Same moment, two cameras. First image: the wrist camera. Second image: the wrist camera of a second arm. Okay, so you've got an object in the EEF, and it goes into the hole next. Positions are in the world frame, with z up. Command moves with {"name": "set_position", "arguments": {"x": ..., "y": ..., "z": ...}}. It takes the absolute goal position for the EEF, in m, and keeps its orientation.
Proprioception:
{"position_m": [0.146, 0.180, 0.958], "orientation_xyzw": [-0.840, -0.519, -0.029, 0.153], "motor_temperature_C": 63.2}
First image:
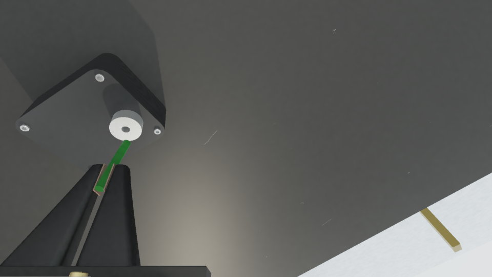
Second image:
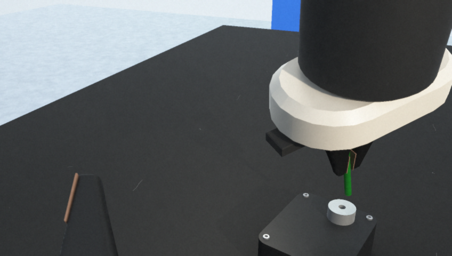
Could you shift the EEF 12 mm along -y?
{"name": "set_position", "arguments": {"x": 0.146, "y": 0.168, "z": 0.958}}
